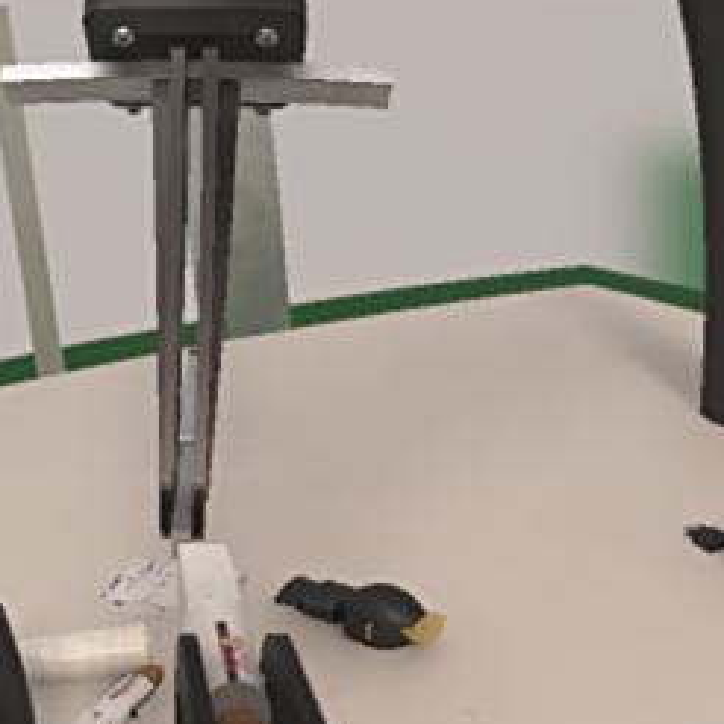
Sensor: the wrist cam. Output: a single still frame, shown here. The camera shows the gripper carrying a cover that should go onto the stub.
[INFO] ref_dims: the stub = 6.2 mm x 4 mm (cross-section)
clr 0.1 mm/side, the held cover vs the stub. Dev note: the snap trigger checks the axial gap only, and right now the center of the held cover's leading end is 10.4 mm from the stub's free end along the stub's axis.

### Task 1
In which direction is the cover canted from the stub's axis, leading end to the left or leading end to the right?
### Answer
Left

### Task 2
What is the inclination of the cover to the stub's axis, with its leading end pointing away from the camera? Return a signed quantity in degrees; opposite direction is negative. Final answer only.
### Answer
2

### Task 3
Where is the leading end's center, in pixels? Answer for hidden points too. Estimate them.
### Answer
(201, 571)

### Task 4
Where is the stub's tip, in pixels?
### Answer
(180, 545)

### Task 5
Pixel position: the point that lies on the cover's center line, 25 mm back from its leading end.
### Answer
(215, 636)

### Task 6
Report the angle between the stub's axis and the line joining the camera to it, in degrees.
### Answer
25

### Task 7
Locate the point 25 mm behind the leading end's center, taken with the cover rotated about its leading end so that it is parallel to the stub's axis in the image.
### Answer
(196, 638)

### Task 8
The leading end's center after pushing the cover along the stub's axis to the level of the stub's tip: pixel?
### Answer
(203, 548)
